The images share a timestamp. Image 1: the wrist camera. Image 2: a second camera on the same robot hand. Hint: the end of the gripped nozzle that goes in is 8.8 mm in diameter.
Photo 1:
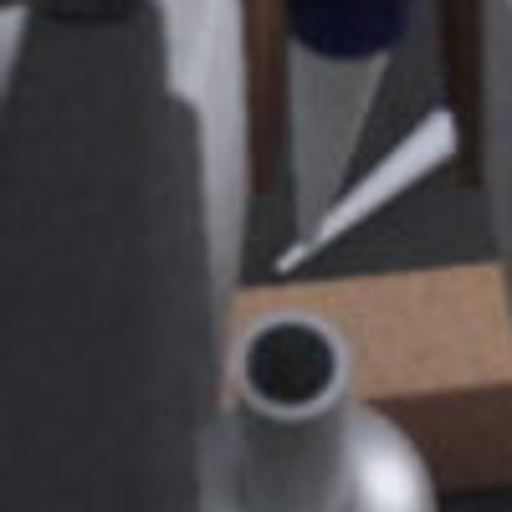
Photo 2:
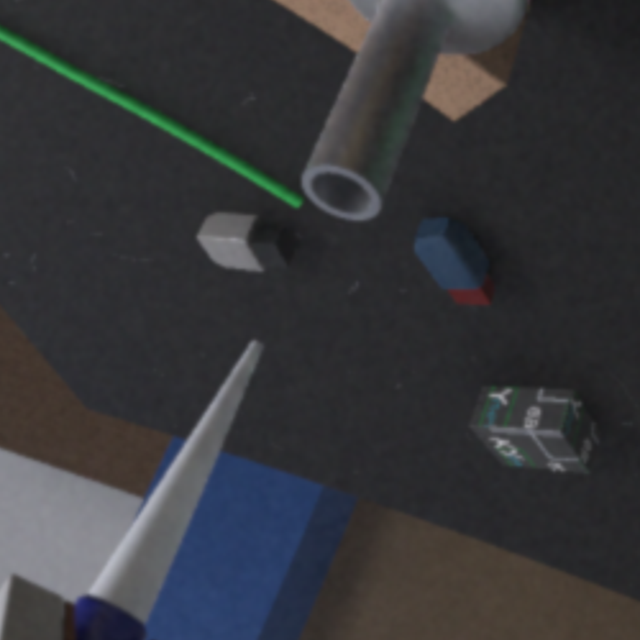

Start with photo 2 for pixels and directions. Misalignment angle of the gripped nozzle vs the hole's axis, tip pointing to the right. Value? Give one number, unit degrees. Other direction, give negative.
+3
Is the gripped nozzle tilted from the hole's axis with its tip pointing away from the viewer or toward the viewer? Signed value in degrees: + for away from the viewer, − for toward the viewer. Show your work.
Tip at (257, 344)
30 mm back along its center line: (167, 514)
If it were straight, that would be at (176, 522)
The difference has a component of 2.5 px toward the viewer
At about 1.44 px/mm, that's 2.5 / 1.44 = 1.7 mm
Its tail end leans asin(1.7 / 30) = 3° that way, so its tip points away from the viewer
=> +3
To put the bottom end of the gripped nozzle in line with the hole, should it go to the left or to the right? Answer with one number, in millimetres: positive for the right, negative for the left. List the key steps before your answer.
Tip at (257, 344), hole at (341, 193)
Gap along the axis ≈ 31.7 mm
Pushed straight in, it lands at (327, 186)
Its miss has a component of 15.4 px to the left
Scale that way ≈ 6.18 px/mm
Offset = 15.4 / 6.18 = 2.5 mm
=> +2.5
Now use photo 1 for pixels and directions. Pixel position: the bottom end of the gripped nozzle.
(307, 240)
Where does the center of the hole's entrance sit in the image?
(290, 364)
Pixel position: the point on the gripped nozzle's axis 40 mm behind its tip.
(338, 41)
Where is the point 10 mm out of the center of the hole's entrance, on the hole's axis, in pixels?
(288, 330)
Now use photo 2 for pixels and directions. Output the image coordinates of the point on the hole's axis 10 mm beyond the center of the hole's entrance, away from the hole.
(321, 239)
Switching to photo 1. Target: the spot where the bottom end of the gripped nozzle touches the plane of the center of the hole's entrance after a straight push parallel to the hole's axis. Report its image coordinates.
(311, 358)
